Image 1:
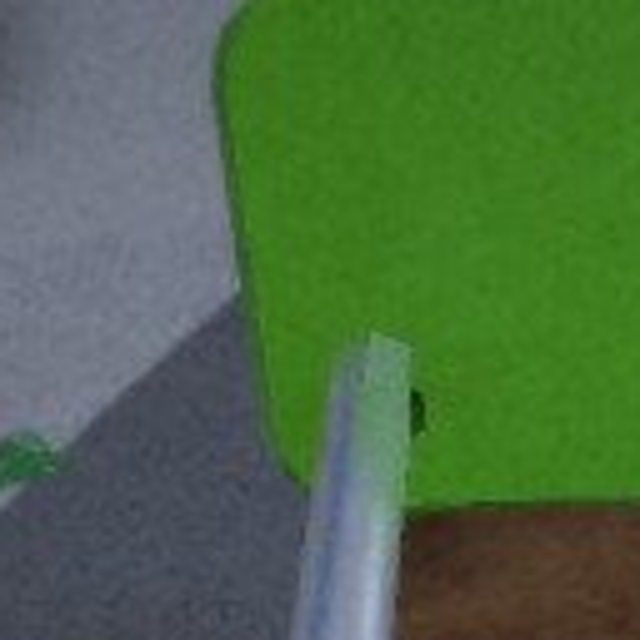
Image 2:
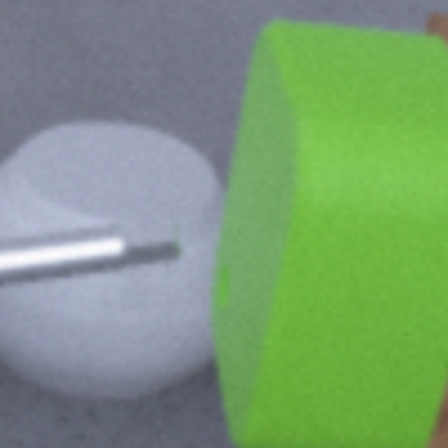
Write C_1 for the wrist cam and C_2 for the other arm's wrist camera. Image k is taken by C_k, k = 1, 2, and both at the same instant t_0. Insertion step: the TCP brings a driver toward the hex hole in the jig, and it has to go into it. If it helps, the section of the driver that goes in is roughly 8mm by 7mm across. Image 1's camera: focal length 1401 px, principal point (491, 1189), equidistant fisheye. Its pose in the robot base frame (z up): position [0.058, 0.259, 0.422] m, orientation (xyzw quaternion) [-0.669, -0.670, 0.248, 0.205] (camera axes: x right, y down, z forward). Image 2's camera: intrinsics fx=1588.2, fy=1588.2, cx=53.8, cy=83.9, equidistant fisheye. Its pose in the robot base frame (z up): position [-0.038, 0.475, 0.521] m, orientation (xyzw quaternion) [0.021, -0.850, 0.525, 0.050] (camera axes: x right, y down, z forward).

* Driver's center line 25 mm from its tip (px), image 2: (36, 258)
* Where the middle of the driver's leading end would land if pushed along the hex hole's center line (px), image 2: (232, 242)
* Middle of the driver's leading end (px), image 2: (179, 238)
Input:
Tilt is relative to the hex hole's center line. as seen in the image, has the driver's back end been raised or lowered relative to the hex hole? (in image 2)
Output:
it's been lowered.
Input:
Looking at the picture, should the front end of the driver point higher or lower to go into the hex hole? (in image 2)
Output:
lower
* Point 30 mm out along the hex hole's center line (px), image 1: (361, 527)
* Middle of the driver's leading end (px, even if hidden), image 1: (374, 360)
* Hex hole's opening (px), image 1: (389, 413)
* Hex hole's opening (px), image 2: (223, 286)
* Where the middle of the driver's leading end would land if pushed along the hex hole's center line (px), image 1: (382, 333)
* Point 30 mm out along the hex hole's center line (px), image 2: (55, 274)
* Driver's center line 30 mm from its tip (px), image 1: (351, 551)
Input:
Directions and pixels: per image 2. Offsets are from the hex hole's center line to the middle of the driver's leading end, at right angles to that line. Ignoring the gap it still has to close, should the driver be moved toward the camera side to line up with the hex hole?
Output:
No
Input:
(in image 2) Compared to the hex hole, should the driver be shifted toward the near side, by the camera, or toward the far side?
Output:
Toward the far side, 5 mm.
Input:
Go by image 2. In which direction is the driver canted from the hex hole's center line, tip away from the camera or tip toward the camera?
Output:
Toward
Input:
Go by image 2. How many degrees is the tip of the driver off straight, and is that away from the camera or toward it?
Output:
8°, toward the camera
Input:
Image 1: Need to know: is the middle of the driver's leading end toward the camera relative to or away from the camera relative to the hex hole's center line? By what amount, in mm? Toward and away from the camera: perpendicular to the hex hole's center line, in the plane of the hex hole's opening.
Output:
Toward, 9 mm
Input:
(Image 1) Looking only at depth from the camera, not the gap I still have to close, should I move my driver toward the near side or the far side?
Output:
Toward the far side.
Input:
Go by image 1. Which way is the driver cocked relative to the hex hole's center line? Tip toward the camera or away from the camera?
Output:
Toward
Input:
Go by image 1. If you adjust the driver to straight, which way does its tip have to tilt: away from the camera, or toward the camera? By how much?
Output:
Away from the camera, 14 degrees
